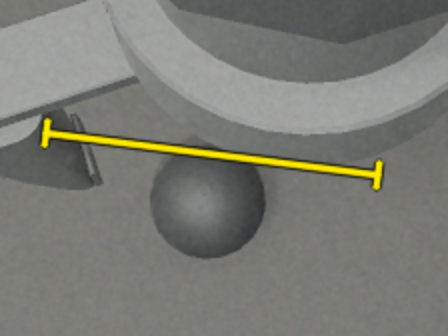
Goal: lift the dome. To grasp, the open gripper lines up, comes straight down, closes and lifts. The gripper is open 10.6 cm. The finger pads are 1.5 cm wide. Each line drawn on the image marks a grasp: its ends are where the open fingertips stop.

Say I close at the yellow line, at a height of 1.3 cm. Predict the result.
It slips out of the fingers as they lift.
